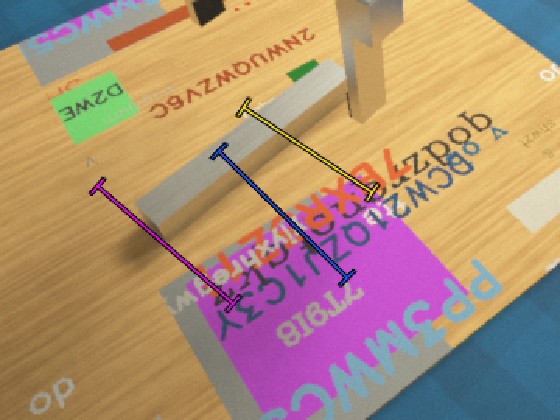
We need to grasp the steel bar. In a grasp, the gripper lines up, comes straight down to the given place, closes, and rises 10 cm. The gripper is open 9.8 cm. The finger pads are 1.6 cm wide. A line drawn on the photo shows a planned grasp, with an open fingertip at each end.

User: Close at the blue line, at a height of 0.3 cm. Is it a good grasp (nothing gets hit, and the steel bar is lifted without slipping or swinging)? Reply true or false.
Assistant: true
